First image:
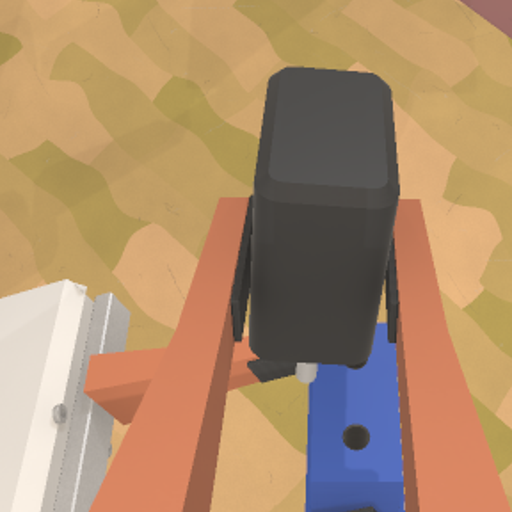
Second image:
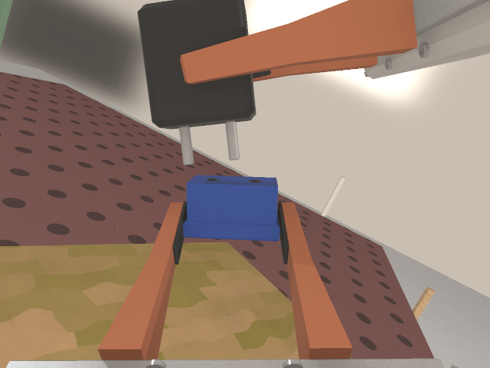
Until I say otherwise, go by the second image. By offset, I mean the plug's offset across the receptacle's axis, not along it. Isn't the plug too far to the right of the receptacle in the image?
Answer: No
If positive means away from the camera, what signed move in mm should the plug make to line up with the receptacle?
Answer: +9.8 mm
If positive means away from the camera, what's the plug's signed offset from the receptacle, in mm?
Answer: -9.8 mm
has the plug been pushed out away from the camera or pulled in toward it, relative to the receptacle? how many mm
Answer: pulled in toward the camera, 9.8 mm
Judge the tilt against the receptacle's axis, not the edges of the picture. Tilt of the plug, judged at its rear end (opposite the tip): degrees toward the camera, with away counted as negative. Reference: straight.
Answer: -6°
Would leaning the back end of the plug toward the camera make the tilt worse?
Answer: No
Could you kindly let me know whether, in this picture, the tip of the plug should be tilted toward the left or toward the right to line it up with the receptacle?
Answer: The tip should be tilted toward the left.
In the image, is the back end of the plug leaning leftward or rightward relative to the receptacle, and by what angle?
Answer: Leftward, 7°
